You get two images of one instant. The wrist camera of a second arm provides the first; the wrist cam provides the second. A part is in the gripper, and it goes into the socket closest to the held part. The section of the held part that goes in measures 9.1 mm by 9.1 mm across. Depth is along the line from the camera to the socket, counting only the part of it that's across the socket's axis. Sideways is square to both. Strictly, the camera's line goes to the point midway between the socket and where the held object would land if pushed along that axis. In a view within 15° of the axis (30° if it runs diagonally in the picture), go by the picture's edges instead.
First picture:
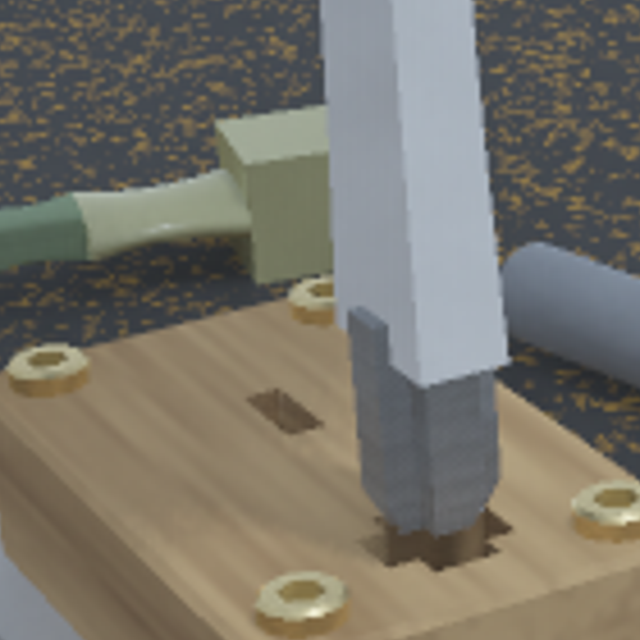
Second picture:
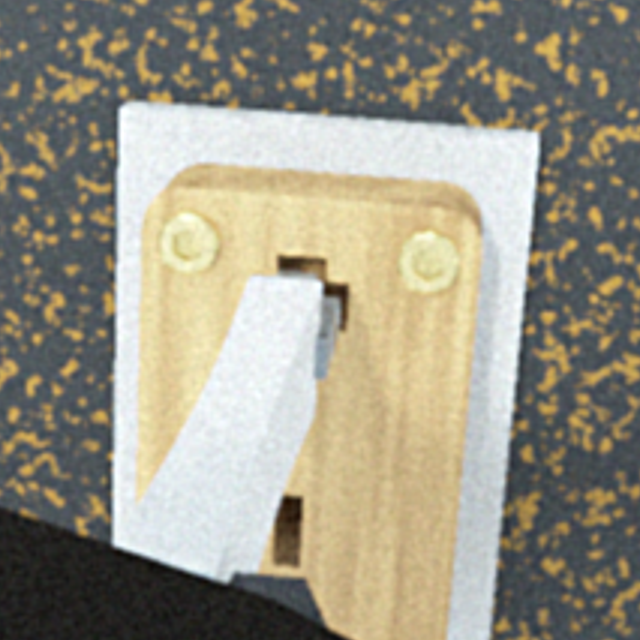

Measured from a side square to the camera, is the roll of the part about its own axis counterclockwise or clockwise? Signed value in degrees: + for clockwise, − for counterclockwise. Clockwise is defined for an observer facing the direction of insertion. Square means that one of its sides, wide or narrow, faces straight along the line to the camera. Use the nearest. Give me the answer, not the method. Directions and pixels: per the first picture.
-25.2
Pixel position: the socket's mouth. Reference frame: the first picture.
(435, 535)
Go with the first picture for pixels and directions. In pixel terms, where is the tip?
(434, 514)
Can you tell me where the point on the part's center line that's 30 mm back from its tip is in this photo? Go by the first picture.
(403, 120)
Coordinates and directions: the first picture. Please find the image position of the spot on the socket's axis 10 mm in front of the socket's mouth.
(426, 410)
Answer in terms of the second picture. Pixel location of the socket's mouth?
(299, 303)
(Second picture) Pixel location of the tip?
(298, 307)
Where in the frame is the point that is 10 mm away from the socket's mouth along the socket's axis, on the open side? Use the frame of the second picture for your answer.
(289, 330)
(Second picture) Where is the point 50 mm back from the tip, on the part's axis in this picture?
(226, 489)
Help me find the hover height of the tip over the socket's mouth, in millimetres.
1.7 mm
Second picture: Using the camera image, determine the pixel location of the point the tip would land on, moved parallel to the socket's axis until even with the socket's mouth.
(299, 303)
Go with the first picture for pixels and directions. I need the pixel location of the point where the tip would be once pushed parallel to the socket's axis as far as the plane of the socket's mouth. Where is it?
(435, 535)
